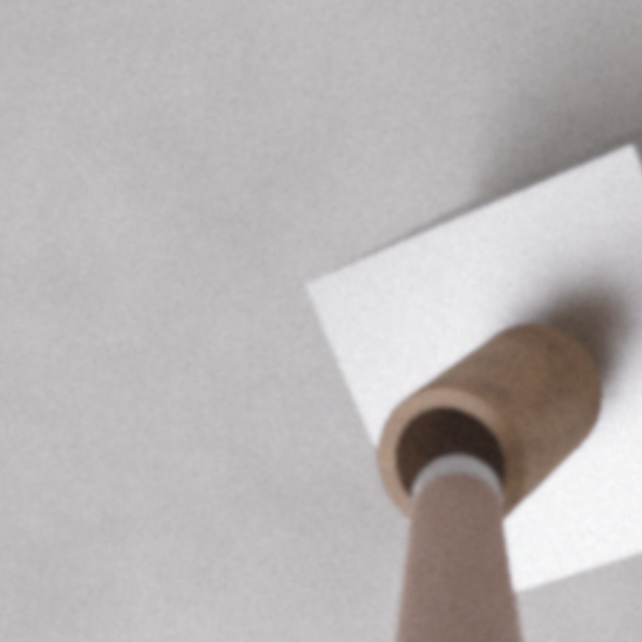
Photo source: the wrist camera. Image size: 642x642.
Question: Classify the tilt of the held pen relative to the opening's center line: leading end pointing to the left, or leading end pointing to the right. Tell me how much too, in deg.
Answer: Left, 20 degrees
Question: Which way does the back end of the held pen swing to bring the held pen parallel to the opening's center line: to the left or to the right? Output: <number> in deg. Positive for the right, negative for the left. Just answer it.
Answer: -20
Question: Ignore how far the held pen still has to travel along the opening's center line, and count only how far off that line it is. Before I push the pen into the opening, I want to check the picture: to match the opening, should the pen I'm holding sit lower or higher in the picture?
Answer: higher
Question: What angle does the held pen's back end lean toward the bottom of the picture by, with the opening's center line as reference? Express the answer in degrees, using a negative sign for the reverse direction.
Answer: -9
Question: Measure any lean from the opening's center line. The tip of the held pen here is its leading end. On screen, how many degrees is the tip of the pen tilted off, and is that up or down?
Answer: 9°, down
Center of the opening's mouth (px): [449, 464]
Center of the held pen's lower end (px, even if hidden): [457, 498]
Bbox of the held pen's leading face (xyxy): [422, 464, 491, 533]
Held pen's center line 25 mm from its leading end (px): [457, 543]
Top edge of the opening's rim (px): [449, 406]
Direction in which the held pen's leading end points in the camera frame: [0.01, -0.27, 0.96]
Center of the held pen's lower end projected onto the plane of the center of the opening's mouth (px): [467, 489]
